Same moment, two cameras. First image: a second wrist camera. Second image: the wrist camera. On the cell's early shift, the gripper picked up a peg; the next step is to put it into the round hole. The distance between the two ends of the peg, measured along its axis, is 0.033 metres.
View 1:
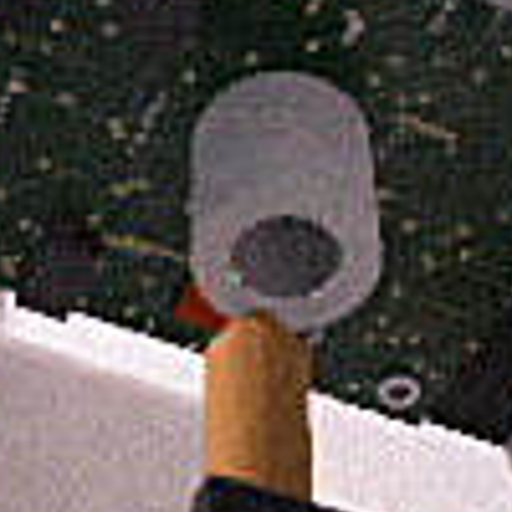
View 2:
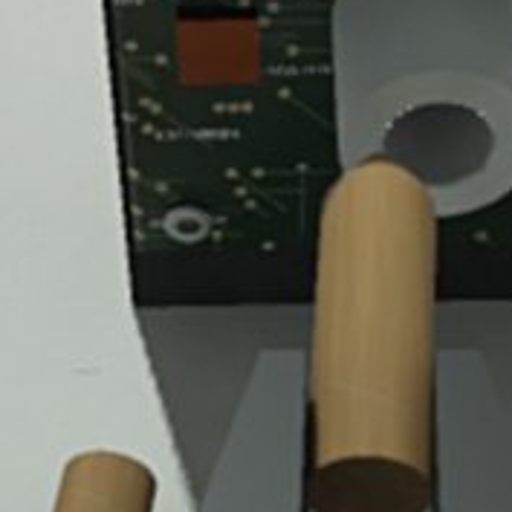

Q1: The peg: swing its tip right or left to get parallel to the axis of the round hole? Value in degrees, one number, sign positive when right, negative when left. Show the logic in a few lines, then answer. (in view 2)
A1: Tip at (380, 162)
30 mm back along its center line: (369, 455)
If it were straight, that would be at (402, 454)
The difference has a component of 32.4 px left
At about 14.05 px/mm, that's 32.4 / 14.05 = 2.3 mm
Its tail end leans asin(2.3 / 30) = 4° that way, so its tip points right
So: -4
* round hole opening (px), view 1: (286, 260)
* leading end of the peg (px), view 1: (257, 315)
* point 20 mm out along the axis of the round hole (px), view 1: (294, 422)
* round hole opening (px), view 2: (438, 146)
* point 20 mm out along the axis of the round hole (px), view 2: (457, 326)
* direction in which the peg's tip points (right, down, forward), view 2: [0.03, -0.71, 0.70]
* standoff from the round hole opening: 2.3 mm
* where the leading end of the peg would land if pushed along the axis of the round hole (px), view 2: (378, 143)
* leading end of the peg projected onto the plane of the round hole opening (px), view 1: (257, 298)
